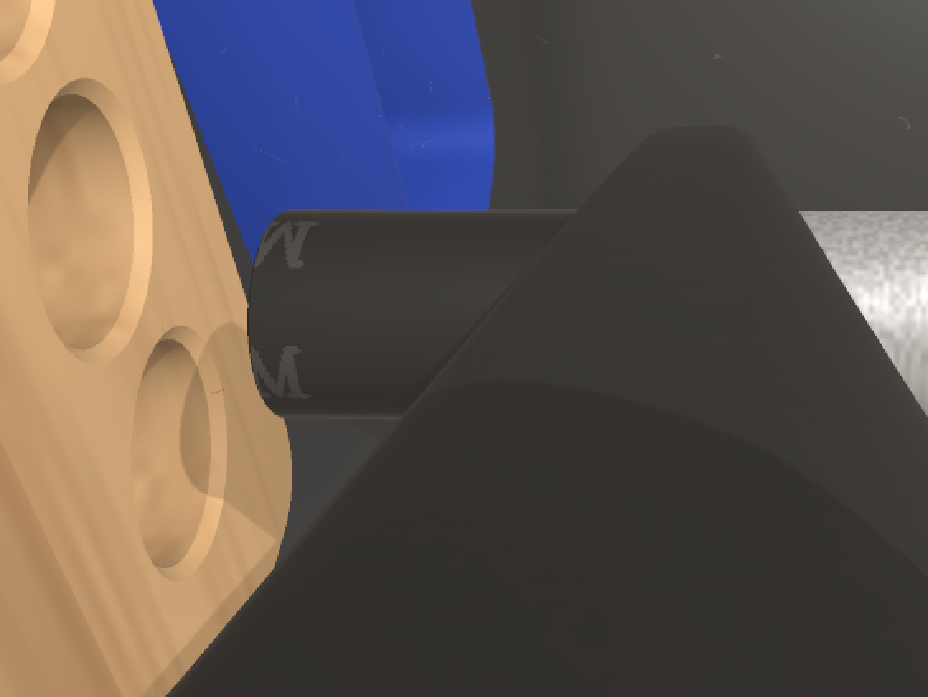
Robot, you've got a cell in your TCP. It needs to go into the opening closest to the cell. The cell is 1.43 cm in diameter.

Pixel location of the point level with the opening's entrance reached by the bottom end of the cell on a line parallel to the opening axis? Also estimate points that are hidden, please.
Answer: (117, 319)
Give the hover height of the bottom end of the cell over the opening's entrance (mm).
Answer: 12
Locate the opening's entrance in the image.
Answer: (95, 221)
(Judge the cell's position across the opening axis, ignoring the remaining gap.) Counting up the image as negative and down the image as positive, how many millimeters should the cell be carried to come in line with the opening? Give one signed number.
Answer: -7 mm
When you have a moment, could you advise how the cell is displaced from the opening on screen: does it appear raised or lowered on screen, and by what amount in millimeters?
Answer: Lowered, 7 mm
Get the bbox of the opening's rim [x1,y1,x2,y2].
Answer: [35, 93, 147, 348]
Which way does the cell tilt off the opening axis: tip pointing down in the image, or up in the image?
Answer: Up
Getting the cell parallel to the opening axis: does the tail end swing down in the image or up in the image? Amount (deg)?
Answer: 3° up
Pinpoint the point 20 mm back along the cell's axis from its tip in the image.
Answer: (570, 315)
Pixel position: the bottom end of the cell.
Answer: (283, 313)
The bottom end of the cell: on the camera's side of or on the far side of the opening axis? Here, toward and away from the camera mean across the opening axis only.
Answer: Far side
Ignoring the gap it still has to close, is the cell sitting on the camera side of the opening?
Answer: No
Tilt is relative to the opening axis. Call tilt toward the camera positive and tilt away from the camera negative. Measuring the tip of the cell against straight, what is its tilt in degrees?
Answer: -3°
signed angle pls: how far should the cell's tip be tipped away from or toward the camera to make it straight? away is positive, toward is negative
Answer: -3°
